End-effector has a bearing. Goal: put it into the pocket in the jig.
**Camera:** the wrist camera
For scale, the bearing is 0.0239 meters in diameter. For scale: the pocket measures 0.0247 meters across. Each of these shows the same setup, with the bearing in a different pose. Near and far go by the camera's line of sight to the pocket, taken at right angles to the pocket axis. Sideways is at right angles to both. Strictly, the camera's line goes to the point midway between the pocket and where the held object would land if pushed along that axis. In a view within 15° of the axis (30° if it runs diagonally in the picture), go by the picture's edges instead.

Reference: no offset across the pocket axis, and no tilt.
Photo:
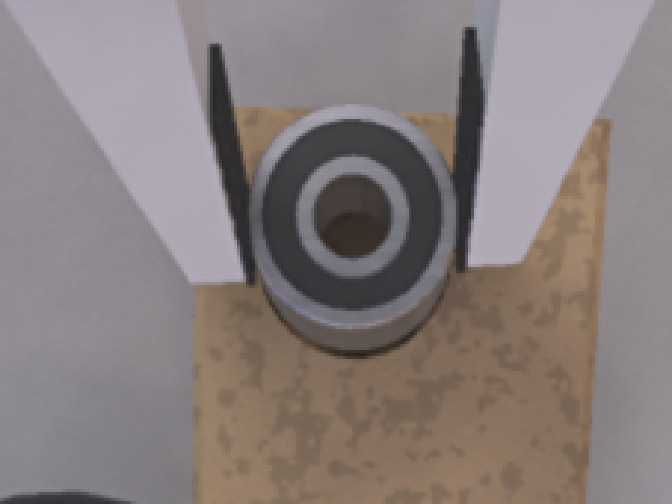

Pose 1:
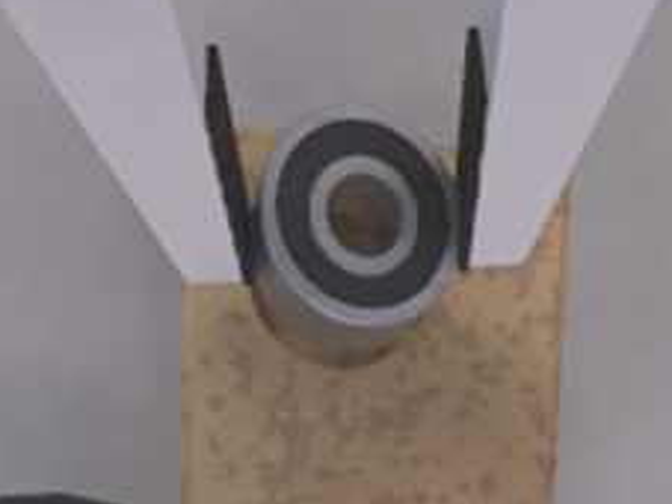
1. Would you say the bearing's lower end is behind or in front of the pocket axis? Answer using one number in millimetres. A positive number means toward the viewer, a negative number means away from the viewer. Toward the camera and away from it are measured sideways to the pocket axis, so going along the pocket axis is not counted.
0.1
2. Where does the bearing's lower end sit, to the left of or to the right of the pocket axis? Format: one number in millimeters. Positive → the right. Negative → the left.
-0.3
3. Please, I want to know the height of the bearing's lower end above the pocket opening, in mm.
8.1 mm

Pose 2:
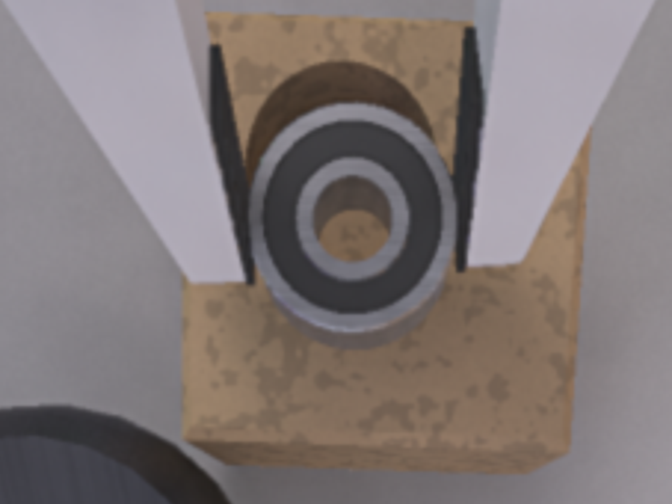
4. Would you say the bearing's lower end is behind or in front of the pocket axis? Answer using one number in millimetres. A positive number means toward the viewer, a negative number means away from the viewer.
11.6
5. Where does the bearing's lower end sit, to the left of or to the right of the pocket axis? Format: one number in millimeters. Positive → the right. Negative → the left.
0.9
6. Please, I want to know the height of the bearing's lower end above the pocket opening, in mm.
4.5 mm

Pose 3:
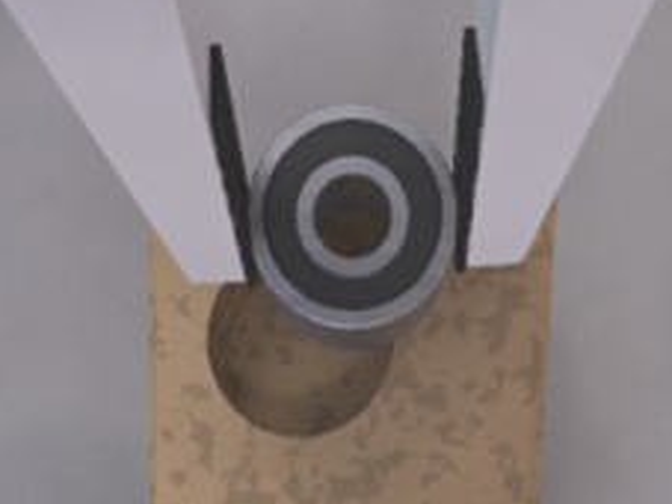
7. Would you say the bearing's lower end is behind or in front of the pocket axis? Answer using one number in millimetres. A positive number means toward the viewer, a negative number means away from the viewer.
-5.1
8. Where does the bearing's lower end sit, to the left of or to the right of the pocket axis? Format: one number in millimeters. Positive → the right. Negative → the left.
11.4
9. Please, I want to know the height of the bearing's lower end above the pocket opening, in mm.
2.0 mm

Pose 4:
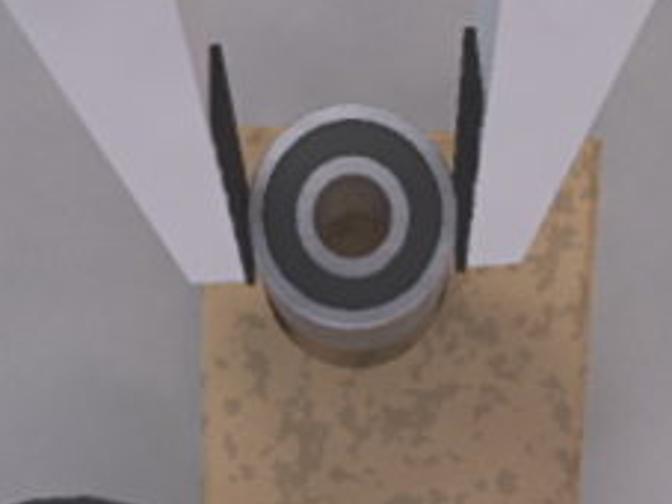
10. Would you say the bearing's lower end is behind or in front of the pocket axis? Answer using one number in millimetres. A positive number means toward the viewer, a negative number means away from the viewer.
-0.3
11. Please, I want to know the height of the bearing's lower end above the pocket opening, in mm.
6.8 mm

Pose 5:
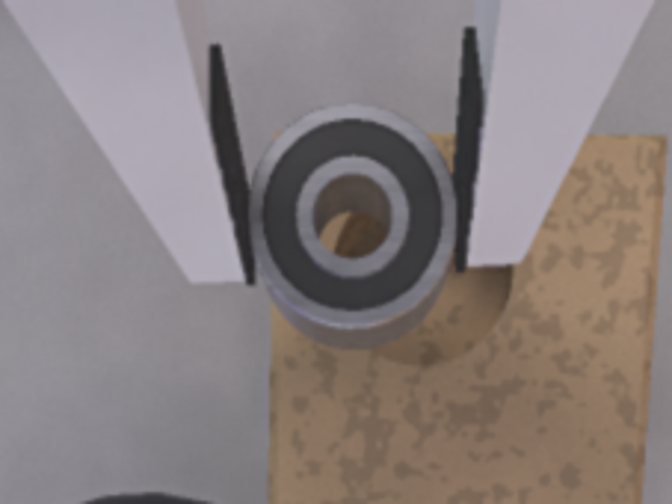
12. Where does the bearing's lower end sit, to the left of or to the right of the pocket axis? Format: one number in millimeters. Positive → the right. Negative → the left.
-8.5
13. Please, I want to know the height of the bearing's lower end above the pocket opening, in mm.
9.7 mm

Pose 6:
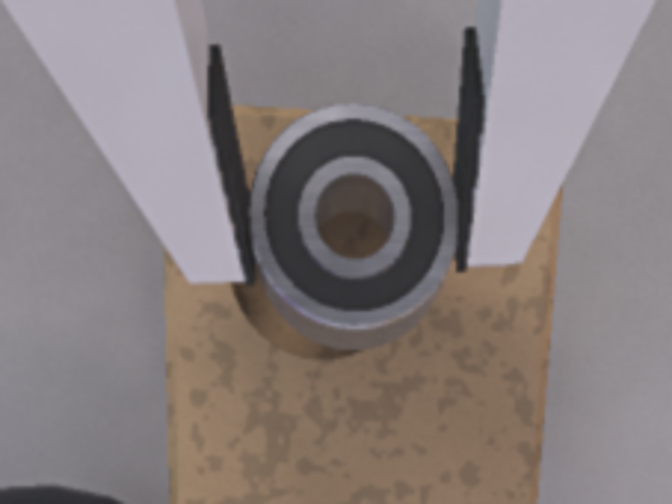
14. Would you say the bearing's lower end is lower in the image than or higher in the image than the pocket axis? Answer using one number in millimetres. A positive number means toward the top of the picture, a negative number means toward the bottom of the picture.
-0.3
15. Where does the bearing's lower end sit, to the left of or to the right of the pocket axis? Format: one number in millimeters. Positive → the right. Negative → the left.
3.9
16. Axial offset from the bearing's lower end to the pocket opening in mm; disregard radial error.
Can't tell exactly when looking along the axis: roughly 5 to 18 mm. A side view would settle it.

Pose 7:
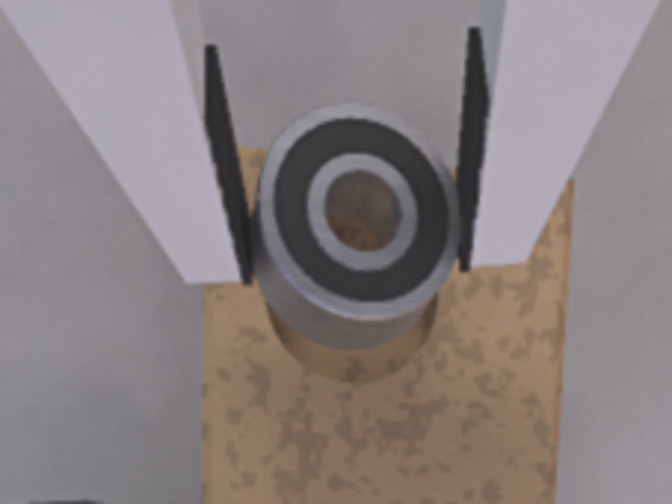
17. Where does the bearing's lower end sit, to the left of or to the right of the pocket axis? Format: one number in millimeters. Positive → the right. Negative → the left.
-2.4
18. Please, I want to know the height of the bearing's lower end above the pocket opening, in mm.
13.1 mm
